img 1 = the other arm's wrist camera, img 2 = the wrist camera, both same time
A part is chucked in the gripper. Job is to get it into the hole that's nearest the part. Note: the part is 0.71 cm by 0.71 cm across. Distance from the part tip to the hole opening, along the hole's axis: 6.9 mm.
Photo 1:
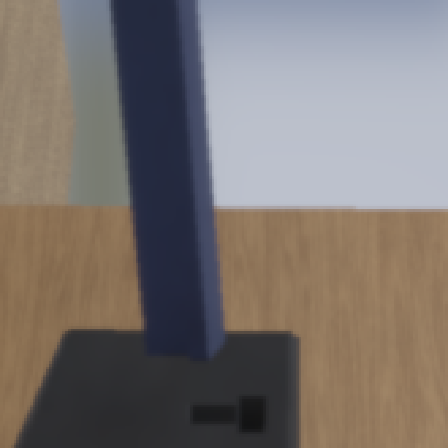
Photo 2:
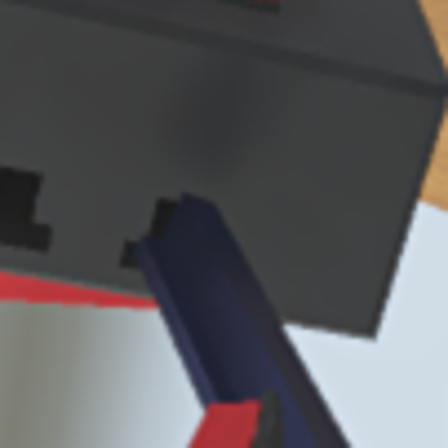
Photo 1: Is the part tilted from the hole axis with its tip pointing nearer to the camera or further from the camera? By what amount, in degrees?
9 degrees nearer
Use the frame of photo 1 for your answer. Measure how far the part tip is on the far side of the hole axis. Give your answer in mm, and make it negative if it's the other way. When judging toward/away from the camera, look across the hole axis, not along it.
+1
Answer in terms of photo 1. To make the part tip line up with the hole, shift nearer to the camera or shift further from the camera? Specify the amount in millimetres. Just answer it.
1 mm nearer
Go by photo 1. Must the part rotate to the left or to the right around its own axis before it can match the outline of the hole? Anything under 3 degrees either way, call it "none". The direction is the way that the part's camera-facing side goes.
right
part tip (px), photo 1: (183, 351)
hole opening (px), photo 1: (226, 414)
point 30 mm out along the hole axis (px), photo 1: (223, 126)
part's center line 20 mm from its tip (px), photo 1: (165, 152)
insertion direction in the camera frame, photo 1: [0.00, 0.90, 0.43]
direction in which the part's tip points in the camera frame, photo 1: [0.07, 0.96, 0.28]
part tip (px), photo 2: (183, 229)
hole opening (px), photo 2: (169, 238)
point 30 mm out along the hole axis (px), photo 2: (174, 391)
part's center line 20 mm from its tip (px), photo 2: (229, 319)
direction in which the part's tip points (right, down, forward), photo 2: [-0.37, -0.40, 0.84]
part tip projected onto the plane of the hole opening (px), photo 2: (182, 199)
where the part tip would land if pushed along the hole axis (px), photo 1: (185, 412)
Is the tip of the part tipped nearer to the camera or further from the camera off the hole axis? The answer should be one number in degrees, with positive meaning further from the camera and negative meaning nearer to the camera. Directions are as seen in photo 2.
+2
